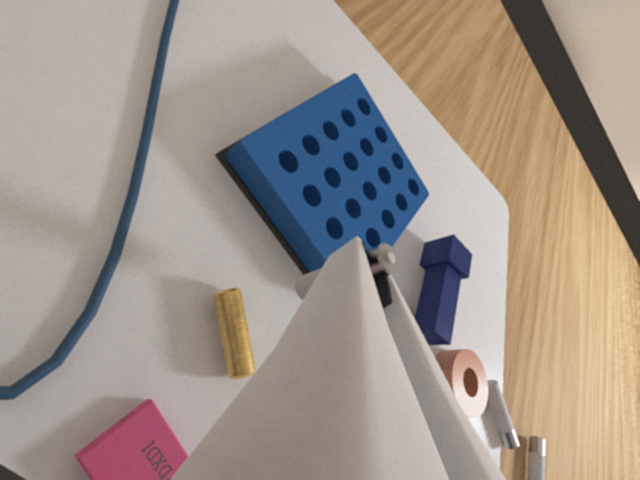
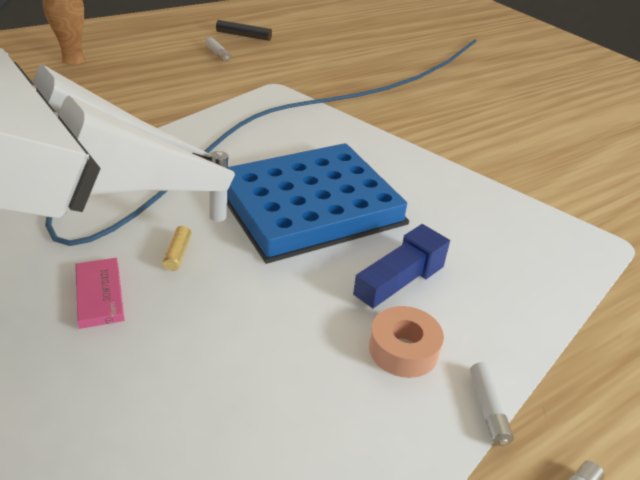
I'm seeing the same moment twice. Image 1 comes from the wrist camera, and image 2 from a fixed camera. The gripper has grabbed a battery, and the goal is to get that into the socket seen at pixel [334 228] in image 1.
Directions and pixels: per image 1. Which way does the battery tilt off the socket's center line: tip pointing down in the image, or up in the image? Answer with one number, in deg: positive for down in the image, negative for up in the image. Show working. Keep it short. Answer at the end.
Tip at (304, 288)
30 mm back along its center line: (358, 269)
If it were straight, that would be at (357, 275)
The difference has a component of 5.7 px up in the image
At about 2.87 px/mm, that's 5.7 / 2.87 = 2.0 mm
Its rear end leans asin(2.0 / 30) = 4° that way, so its tip points down in the image
Answer: 4
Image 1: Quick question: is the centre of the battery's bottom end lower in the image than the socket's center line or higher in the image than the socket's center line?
Lower
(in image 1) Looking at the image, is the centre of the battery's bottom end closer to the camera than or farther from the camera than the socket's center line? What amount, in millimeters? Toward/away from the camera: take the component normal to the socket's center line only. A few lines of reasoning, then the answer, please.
Image 1: tip at (304, 288), socket at (334, 228)
Image 2: tip at (217, 217), socket at (271, 206)
Let g be the gap along the axis, d the offset away from image 1's camera, and s the offset downward in image 1
s ≈ 21.2 mm
In image 1 it looks -20.4 mm out along the axis: 0.72 g + 0.7 d - 0.06 s = -20.4
In image 2 it looks -33.8 mm across the axis (right is positive): 1.0 d + 0.03 s = -33.8
Solving: g = 6.9 mm, d = -34.4 mm
Answer: Closer, 34.4 mm
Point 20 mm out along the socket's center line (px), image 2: (272, 181)
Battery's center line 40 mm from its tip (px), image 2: (219, 160)
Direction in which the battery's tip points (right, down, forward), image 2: [-0.12, 0.82, 0.56]
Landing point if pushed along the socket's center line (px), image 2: (218, 225)
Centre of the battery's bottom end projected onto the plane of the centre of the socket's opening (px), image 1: (295, 291)
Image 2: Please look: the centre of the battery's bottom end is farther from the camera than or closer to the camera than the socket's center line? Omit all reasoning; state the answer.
Closer
